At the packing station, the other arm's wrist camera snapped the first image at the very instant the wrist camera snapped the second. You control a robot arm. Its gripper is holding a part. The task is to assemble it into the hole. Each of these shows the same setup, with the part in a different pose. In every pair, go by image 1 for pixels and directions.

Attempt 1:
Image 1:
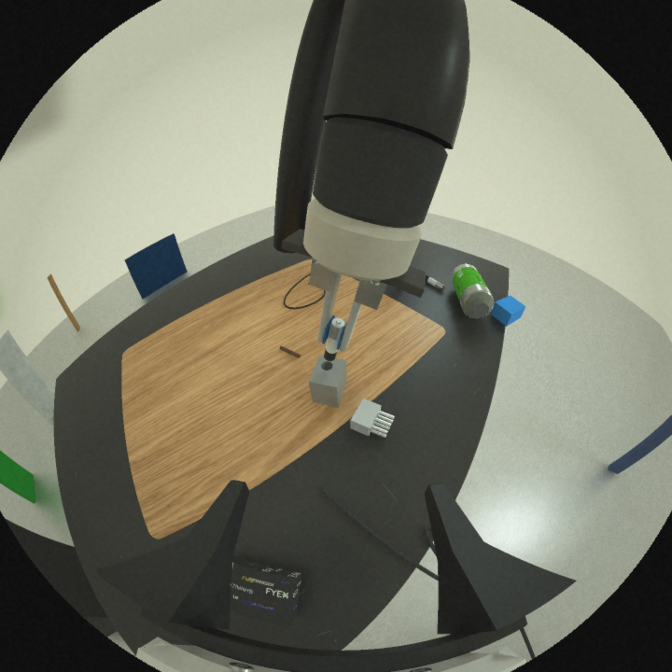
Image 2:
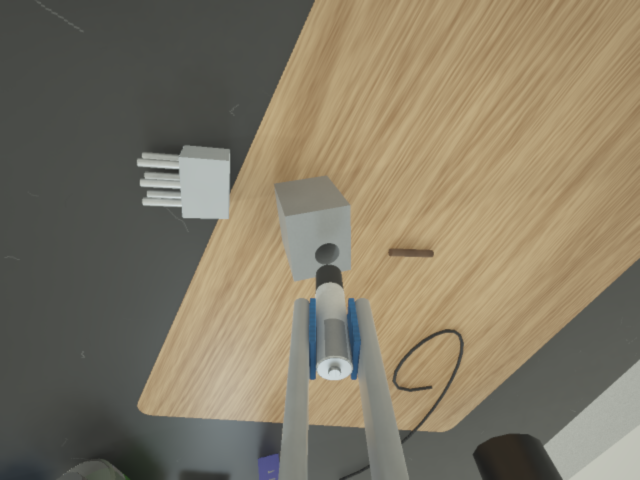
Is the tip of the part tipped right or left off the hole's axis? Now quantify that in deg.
Left, 12 degrees

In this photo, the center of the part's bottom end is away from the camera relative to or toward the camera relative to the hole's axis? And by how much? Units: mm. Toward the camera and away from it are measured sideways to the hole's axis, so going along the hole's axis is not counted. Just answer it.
Away, 2 mm

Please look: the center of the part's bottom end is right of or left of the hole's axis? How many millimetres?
Right, 3 mm
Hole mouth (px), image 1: (326, 365)

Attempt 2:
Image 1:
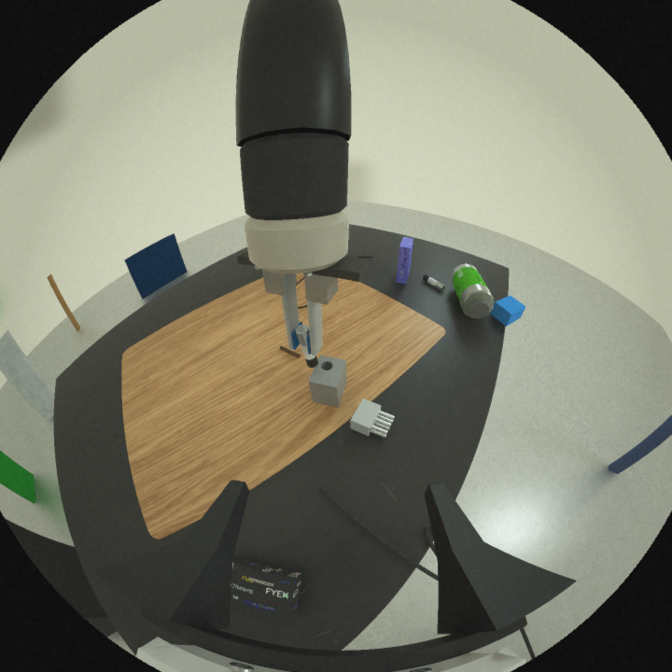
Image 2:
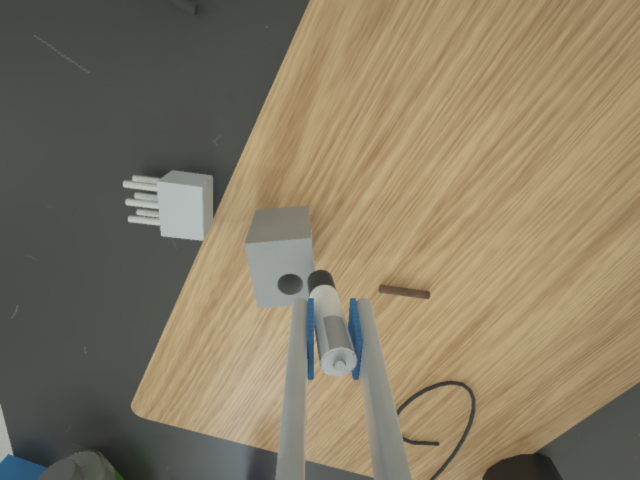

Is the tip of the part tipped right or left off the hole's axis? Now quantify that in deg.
Right, 5 degrees

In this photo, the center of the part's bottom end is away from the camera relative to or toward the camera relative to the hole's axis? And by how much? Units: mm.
Away, 3 mm

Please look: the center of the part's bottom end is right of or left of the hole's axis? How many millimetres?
Left, 13 mm
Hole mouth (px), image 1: (326, 365)

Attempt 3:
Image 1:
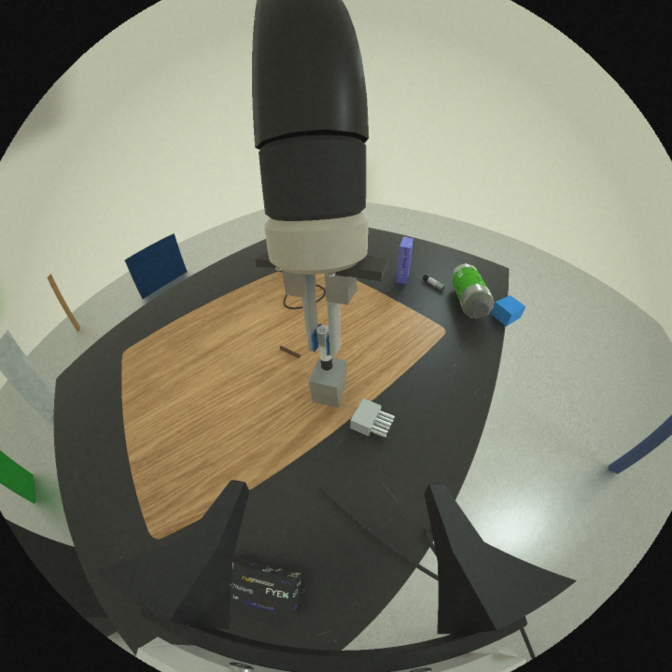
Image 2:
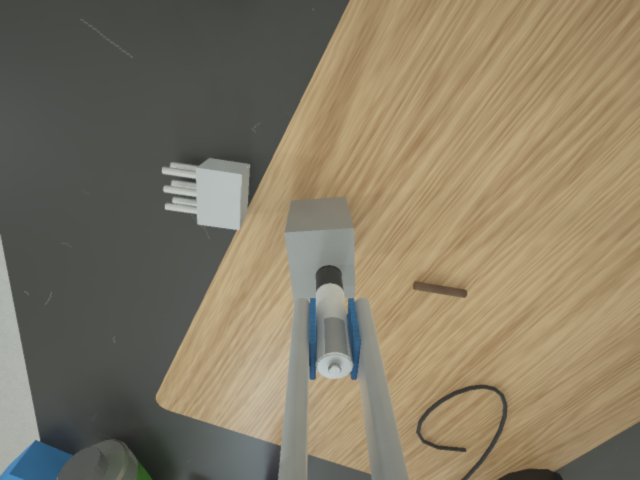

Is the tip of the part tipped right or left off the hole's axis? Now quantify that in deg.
0 degrees

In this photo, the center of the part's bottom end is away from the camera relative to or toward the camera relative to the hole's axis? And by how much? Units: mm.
0 mm

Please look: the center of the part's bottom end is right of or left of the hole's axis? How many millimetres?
0 mm
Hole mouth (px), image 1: (326, 365)

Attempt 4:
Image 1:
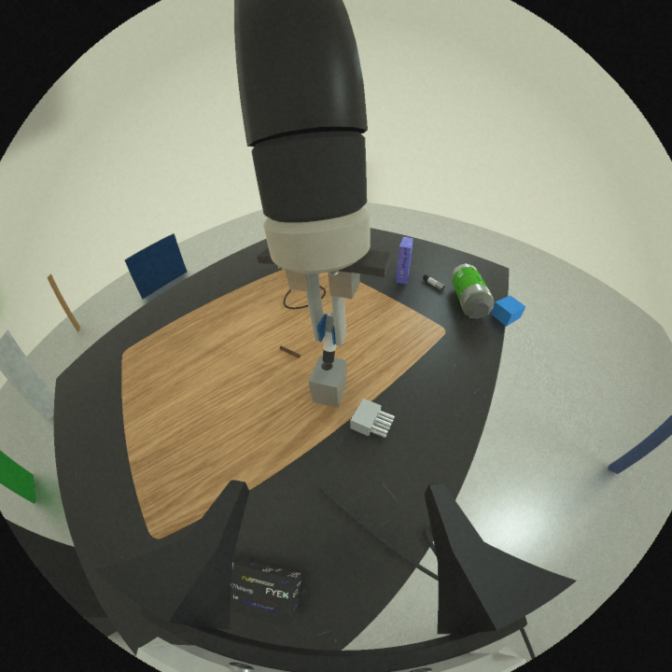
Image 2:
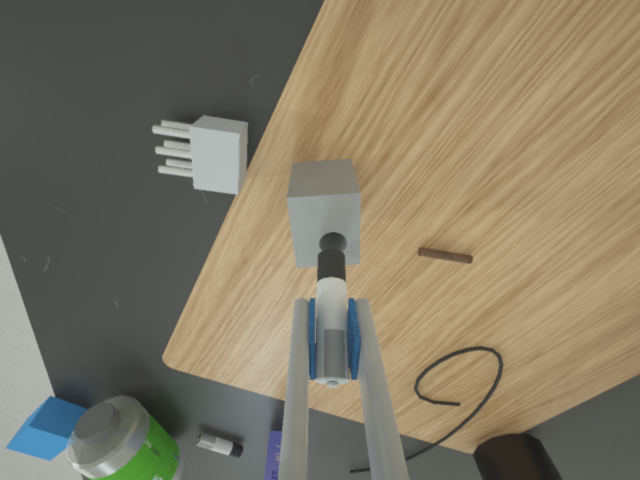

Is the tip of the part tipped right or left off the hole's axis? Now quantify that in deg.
Left, 11 degrees

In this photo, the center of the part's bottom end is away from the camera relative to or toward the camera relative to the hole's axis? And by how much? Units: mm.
Away, 1 mm

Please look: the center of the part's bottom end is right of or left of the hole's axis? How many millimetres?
Right, 2 mm
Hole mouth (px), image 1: (326, 365)

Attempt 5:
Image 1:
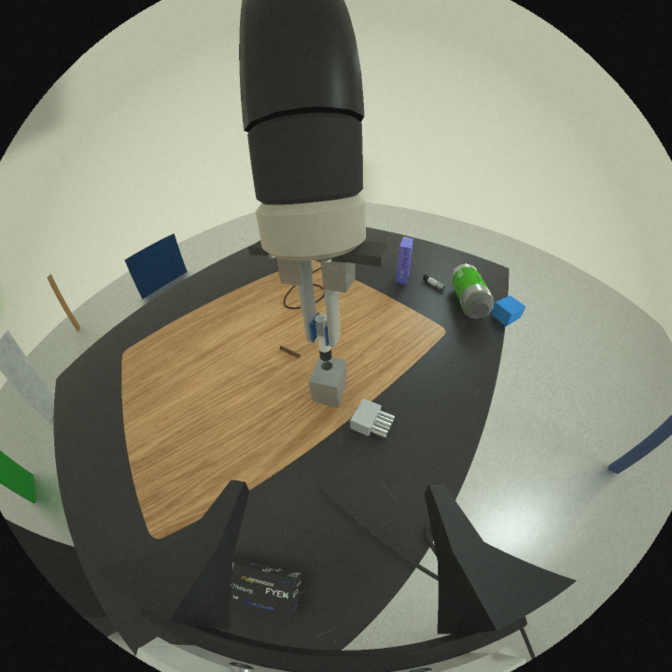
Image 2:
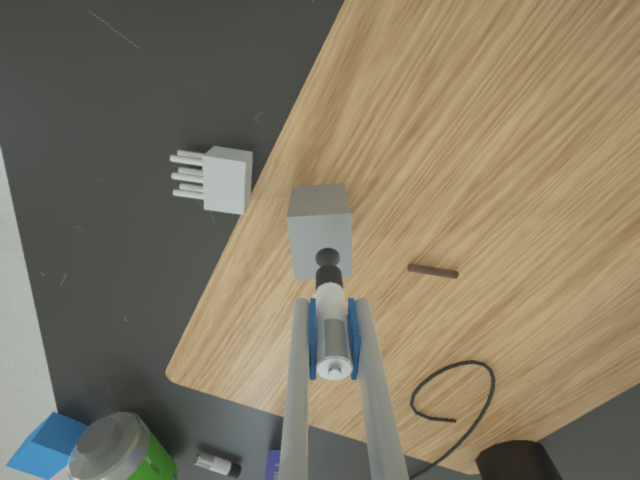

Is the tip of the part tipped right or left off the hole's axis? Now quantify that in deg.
0 degrees

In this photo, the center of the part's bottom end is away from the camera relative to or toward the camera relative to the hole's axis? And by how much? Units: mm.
0 mm

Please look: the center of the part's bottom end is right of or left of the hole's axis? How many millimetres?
0 mm
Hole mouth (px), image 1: (326, 365)
